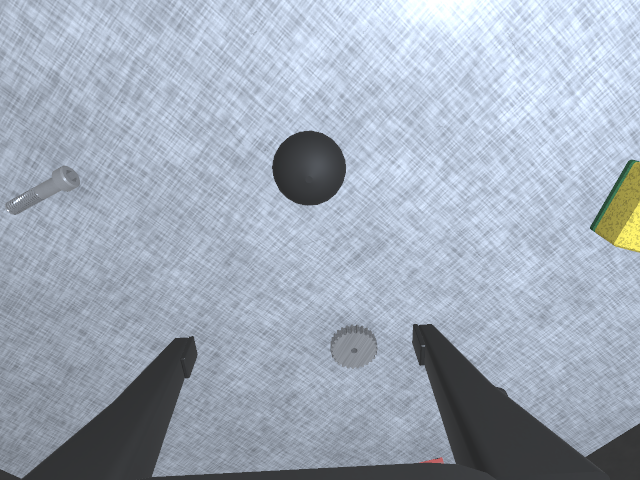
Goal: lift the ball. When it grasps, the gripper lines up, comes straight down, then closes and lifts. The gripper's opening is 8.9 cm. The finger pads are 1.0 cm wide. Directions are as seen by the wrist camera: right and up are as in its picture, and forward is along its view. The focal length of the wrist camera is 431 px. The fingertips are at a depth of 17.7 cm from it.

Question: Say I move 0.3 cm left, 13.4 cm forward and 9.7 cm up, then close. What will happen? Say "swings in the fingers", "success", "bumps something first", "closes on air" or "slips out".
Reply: success

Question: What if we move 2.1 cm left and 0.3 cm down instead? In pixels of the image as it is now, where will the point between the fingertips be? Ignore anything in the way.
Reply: [254, 345]

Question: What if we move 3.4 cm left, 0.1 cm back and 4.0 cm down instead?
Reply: [220, 436]
